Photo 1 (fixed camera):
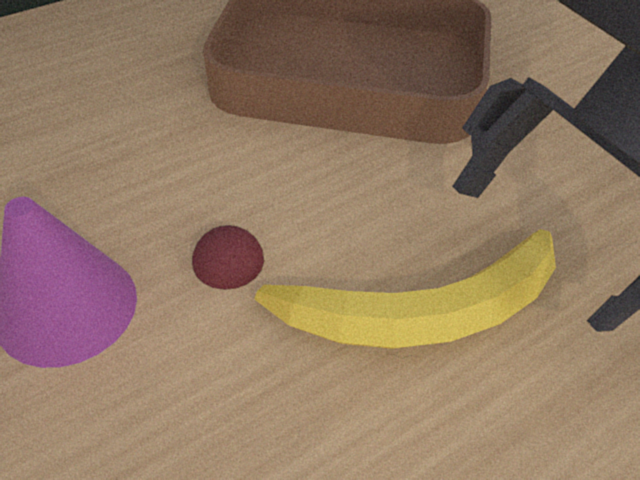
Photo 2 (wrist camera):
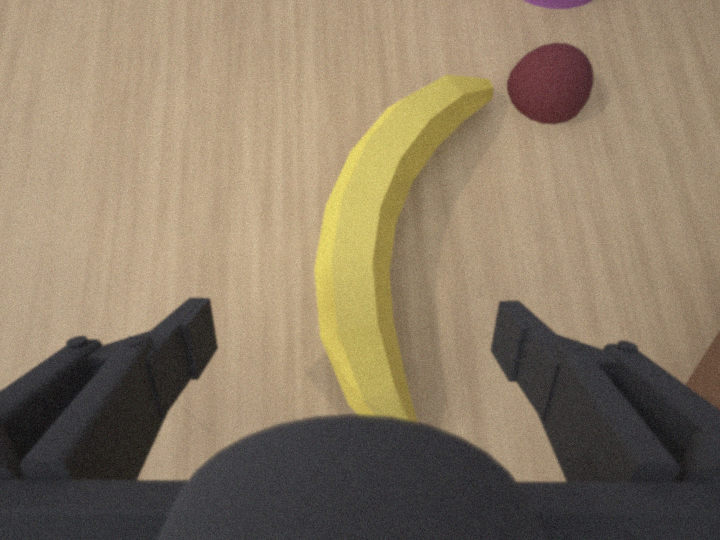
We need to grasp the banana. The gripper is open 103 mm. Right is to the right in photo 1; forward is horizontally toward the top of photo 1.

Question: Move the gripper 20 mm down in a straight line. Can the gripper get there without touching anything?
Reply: Yes.
